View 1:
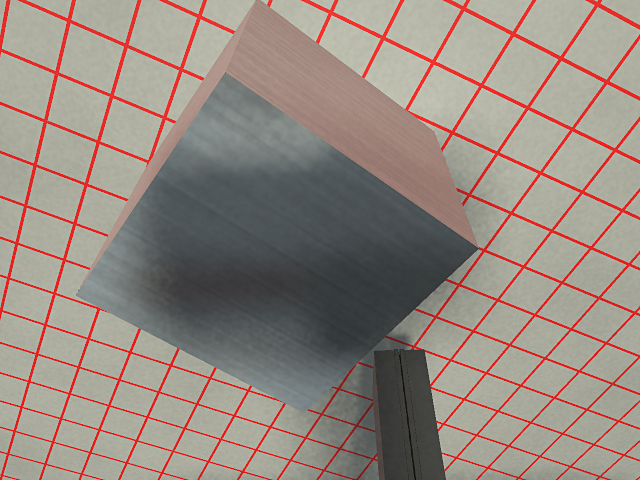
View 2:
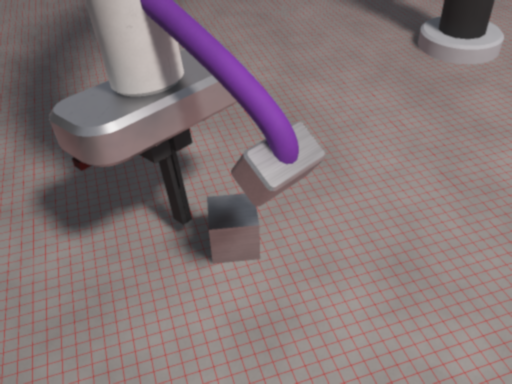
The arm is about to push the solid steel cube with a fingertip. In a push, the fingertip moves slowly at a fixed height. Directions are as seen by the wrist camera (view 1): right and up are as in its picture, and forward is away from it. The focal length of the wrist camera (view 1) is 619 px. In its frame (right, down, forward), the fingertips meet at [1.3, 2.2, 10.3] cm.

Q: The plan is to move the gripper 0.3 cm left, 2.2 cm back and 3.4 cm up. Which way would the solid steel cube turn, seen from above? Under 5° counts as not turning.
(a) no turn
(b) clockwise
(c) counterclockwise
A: c
